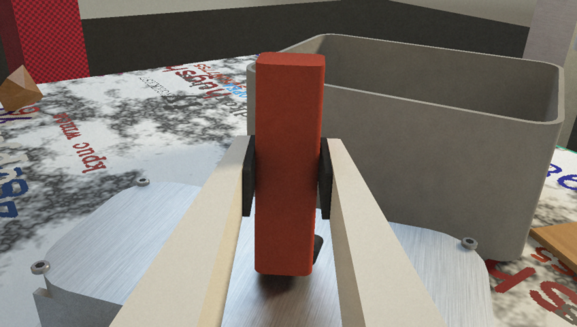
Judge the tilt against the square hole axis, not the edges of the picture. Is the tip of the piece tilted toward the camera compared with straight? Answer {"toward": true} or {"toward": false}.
{"toward": true}
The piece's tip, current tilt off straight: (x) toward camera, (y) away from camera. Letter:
x
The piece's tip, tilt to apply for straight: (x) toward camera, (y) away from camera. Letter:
y
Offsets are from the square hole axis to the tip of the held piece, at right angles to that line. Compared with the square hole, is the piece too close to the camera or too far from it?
Too close
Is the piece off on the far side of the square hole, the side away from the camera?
No
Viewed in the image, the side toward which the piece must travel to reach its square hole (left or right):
Right
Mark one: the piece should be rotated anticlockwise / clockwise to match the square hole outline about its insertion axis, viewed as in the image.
clockwise
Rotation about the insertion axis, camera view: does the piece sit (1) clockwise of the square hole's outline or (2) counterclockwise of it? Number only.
2
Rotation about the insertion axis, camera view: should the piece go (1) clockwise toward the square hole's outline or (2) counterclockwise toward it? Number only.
1
